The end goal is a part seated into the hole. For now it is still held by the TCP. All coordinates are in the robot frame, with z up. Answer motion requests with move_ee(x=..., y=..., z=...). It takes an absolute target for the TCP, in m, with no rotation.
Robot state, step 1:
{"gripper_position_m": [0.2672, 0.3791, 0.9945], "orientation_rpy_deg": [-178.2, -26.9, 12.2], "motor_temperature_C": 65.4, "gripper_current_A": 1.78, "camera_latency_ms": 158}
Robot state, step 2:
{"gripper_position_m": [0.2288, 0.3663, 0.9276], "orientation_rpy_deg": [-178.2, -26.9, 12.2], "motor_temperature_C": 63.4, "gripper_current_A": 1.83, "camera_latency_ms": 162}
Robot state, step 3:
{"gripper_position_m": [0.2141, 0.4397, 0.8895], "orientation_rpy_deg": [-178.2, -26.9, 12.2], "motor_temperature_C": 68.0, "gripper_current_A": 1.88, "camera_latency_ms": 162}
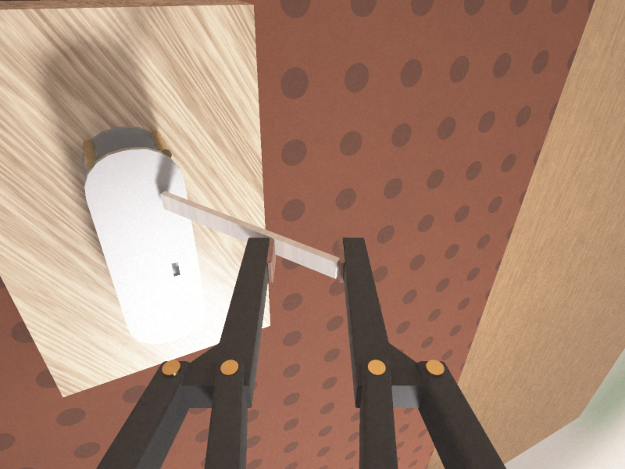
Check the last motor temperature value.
68.0 C

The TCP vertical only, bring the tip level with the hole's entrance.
move_ee(x=0.2141, y=0.4397, z=0.8870)

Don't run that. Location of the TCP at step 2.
[0.2288, 0.3663, 0.9276]
